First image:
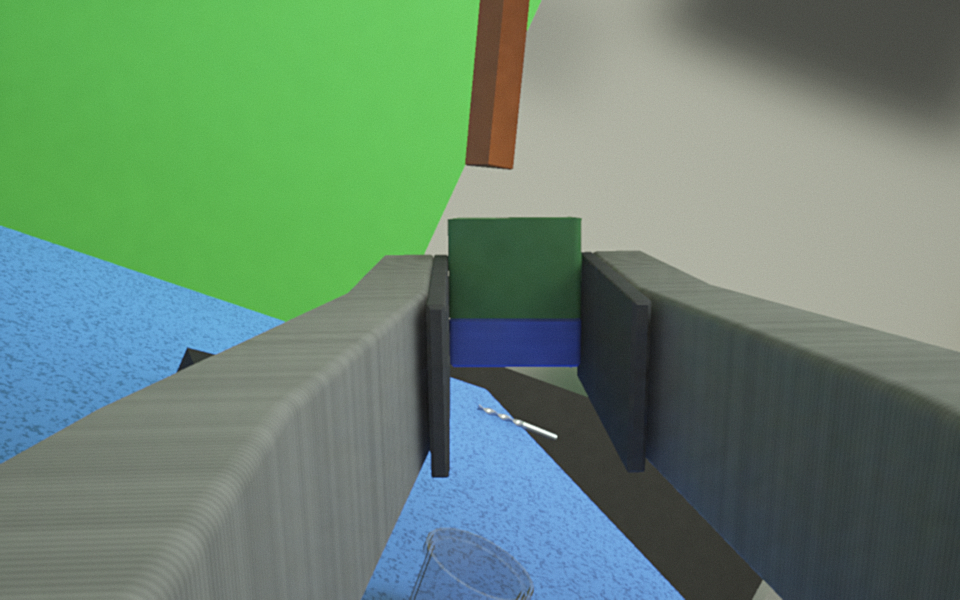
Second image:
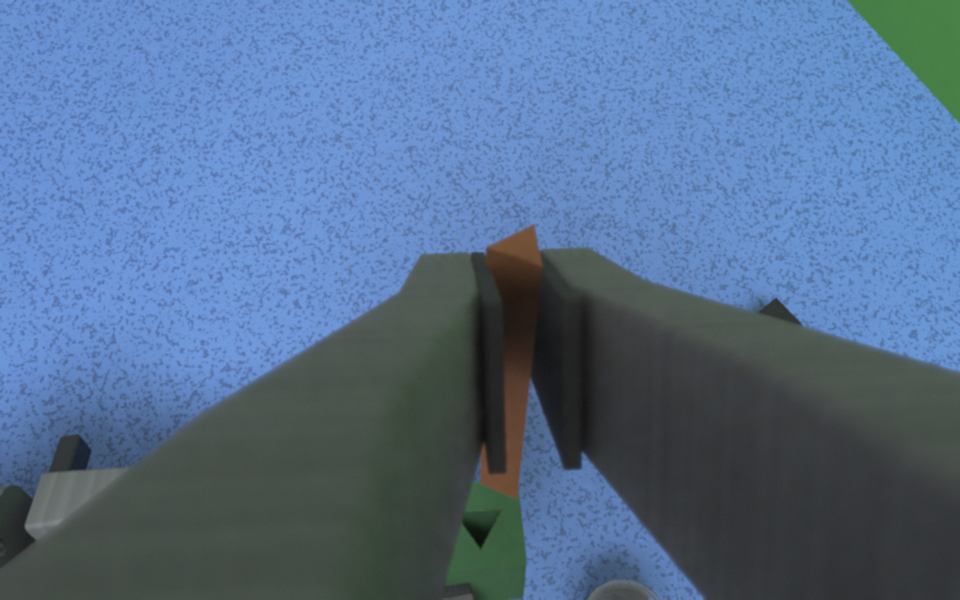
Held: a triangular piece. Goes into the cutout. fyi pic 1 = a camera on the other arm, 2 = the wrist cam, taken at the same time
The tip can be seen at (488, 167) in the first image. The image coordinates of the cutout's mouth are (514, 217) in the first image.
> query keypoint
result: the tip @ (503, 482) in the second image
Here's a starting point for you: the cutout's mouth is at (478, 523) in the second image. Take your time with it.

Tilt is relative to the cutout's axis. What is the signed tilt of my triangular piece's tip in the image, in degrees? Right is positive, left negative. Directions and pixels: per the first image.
-6°
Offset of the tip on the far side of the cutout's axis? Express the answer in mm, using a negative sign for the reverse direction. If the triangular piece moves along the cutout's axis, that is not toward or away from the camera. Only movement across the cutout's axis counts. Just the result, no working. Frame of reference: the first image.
+5.8
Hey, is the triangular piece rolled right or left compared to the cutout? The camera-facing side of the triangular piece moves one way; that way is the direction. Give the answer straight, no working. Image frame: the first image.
right
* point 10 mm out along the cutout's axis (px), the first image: (514, 158)
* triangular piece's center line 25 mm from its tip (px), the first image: (502, 21)
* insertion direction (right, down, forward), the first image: [0.01, 0.99, 0.12]
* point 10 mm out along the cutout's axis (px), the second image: (478, 499)
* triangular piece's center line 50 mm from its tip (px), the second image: (513, 346)
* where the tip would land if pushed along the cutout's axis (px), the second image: (502, 503)
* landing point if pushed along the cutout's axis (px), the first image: (489, 217)
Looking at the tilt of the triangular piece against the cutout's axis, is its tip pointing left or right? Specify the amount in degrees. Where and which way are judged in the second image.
left, 1 degree
